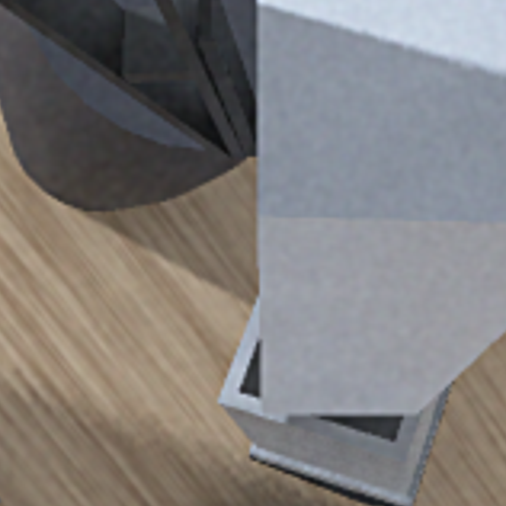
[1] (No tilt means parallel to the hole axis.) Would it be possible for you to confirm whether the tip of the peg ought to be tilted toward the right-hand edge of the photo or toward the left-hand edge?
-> It ought to be tilted toward the right-hand edge.
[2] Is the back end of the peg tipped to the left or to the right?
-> right
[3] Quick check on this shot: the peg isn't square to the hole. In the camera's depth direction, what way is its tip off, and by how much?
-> Away from the camera, 6°
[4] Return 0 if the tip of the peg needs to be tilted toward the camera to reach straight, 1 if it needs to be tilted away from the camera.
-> 0
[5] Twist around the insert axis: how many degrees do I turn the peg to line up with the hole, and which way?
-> 20°, clockwise
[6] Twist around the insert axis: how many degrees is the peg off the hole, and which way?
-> 20°, counterclockwise
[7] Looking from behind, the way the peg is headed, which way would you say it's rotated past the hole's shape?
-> Counterclockwise.
